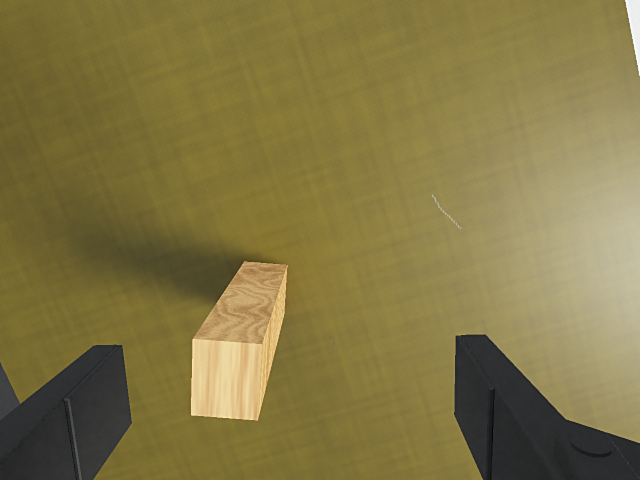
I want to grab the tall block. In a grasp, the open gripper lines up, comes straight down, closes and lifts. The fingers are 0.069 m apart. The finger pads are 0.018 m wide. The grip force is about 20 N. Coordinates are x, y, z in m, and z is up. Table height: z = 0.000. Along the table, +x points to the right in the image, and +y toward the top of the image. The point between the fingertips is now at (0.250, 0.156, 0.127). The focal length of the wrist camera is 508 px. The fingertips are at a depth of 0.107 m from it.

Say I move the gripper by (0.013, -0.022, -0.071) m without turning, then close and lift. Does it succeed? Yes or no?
No

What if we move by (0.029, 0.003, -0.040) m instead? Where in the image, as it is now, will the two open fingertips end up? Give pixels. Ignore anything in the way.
(282, 307) and (524, 300)

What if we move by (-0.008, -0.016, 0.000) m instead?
(98, 453) and (414, 446)
